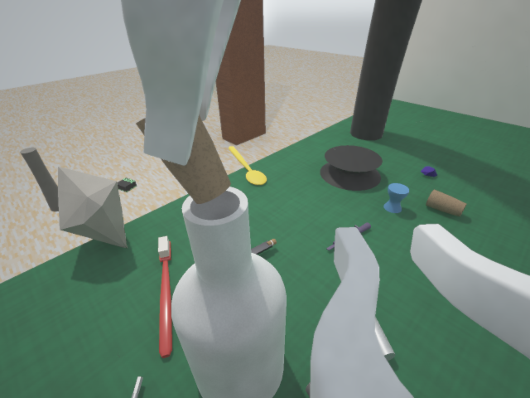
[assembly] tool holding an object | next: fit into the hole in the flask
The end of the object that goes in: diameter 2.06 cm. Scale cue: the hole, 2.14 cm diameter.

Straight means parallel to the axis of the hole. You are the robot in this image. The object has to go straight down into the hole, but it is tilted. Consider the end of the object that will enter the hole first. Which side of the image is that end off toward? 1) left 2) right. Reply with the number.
2
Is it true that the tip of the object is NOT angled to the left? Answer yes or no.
yes
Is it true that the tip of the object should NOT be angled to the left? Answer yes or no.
no
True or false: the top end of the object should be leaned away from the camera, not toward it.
False
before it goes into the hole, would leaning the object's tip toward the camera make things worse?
yes
